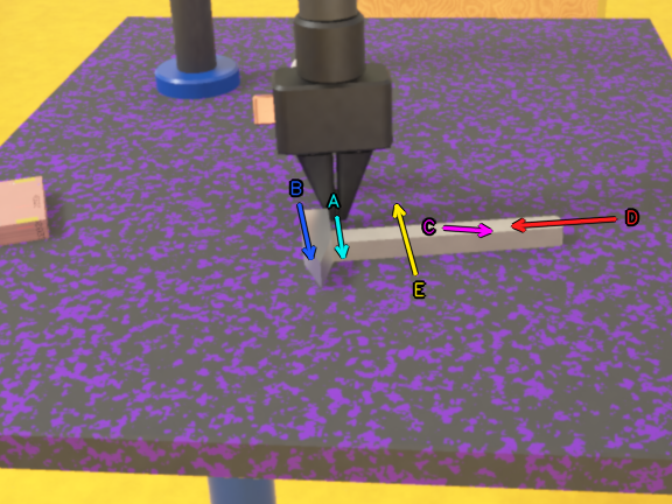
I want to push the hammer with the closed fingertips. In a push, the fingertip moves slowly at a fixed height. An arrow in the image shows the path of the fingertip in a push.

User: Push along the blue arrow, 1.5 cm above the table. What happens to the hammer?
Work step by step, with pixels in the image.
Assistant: The push goes from (299, 204) to (311, 257).
In the image, it goes mostly down.
The center of mass is at (333, 241). Projected to the push's height, it's at (332, 235).
The push's line passes left of the center of mass.
Pushing down, left of the center of mass, turns it counterclockwise.
Answer: It slides, and turns counterclockwise by about 45° (seen from above).
